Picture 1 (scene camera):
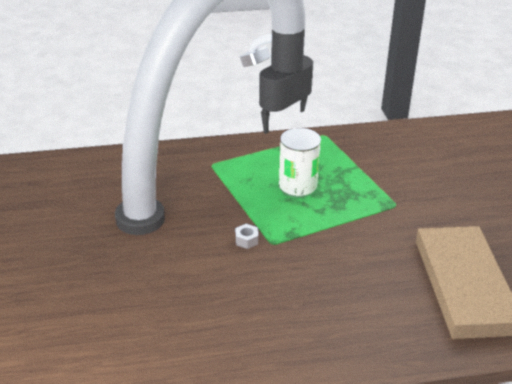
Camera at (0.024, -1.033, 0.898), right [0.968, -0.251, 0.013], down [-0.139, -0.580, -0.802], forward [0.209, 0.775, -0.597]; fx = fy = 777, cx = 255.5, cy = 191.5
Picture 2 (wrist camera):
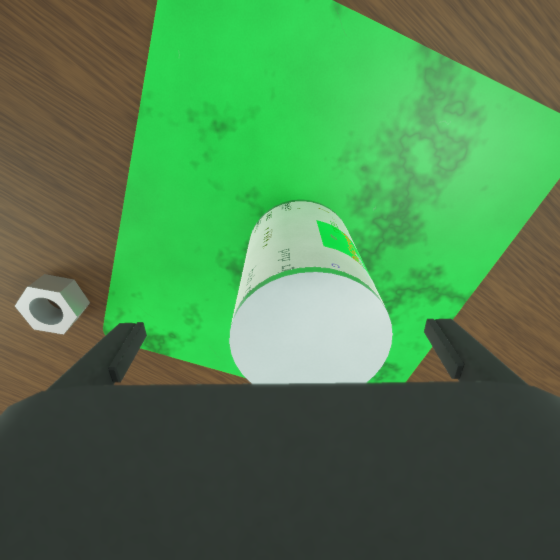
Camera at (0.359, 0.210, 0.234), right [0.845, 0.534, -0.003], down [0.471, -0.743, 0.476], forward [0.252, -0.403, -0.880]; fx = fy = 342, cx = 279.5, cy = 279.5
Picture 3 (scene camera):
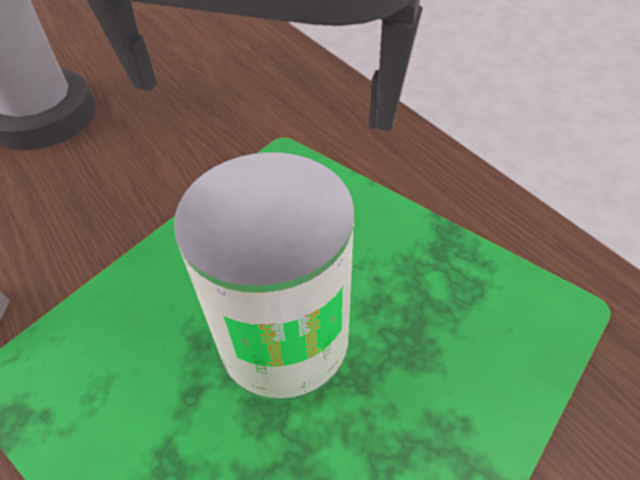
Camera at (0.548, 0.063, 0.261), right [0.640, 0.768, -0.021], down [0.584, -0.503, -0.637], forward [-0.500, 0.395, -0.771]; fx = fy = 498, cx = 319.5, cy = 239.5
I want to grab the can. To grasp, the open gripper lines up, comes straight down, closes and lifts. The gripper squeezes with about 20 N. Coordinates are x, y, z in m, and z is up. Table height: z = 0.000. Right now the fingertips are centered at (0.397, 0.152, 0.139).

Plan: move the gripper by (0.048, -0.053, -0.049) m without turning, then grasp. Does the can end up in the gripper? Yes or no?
No
